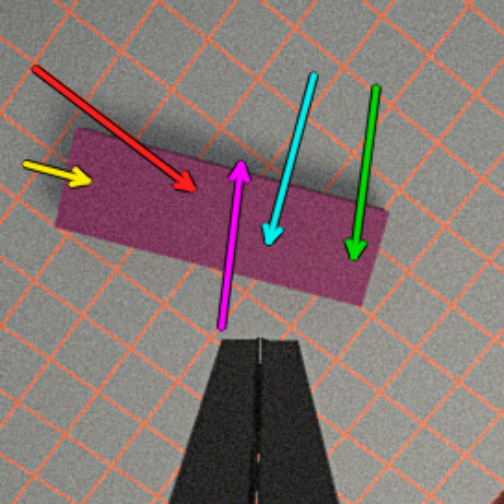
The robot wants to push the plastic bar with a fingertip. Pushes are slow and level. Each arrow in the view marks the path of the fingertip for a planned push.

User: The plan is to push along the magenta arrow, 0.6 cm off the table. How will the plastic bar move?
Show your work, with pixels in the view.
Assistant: The push goes from (221, 327) to (241, 164).
In the view, it goes mostly up.
The center of mass is at (223, 217).
The push's line passes right of the center of mass.
Pushing up, right of the center of mass, turns it counterclockwise.
Answer: It slides, and turns counterclockwise by about 25° (seen from above).
